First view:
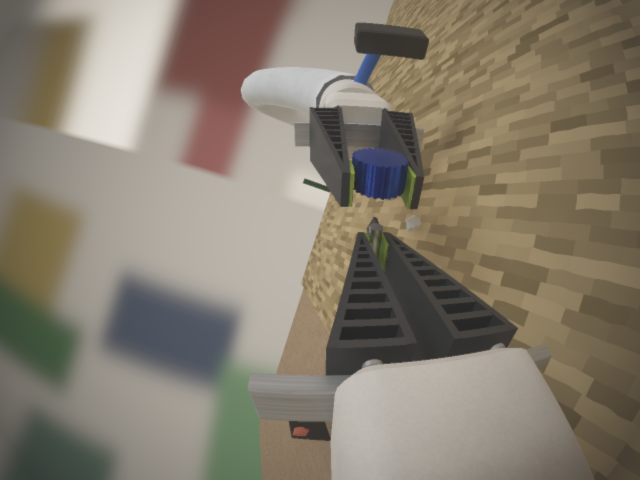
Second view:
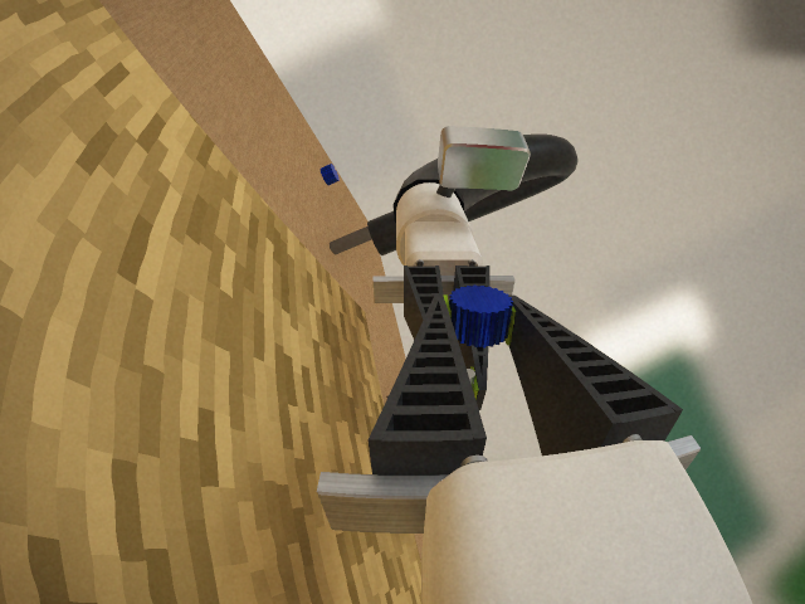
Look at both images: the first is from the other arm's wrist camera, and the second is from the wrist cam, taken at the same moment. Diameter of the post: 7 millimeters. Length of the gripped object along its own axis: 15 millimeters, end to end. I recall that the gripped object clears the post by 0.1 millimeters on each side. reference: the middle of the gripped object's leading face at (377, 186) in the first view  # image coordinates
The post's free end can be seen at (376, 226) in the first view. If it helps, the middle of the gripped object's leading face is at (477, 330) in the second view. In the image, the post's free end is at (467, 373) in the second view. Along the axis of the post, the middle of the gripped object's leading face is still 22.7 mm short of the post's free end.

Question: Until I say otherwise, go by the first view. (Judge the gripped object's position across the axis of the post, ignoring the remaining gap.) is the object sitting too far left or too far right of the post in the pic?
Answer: too far left
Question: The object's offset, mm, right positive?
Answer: -2.0 mm
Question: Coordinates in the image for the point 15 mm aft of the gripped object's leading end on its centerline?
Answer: (380, 156)
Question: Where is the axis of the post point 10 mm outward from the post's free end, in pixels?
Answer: (378, 209)
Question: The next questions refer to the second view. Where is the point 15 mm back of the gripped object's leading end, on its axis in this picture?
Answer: (481, 298)
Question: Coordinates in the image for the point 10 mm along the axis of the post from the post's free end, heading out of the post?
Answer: (470, 355)
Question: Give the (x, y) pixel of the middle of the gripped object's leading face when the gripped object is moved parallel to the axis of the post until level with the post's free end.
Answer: (472, 372)
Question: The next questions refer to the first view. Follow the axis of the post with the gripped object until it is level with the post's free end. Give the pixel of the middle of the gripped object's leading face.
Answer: (372, 227)
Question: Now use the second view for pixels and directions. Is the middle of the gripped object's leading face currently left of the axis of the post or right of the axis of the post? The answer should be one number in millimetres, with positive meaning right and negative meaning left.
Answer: 2.0
